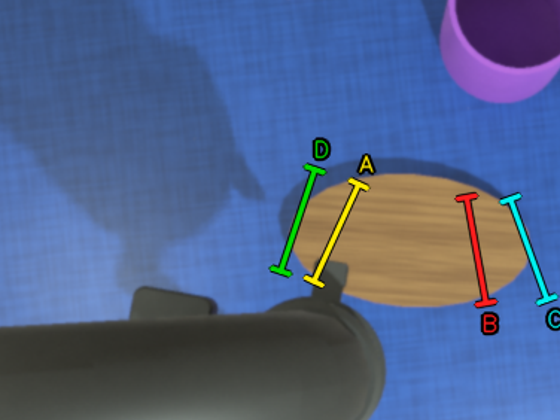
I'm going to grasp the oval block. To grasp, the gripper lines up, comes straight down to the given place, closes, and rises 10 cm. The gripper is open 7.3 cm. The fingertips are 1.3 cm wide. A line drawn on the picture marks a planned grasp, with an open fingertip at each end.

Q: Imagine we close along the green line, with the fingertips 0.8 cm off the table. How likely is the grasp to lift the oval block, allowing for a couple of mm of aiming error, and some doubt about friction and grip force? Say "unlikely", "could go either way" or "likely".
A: unlikely
